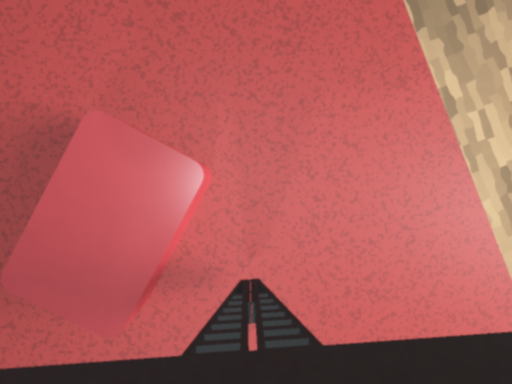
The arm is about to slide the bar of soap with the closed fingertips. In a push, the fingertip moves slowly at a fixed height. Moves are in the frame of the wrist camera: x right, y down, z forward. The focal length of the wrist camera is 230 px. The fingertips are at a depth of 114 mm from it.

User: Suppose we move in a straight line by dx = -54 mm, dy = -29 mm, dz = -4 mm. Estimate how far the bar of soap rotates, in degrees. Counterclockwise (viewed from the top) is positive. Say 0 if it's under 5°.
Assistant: 0
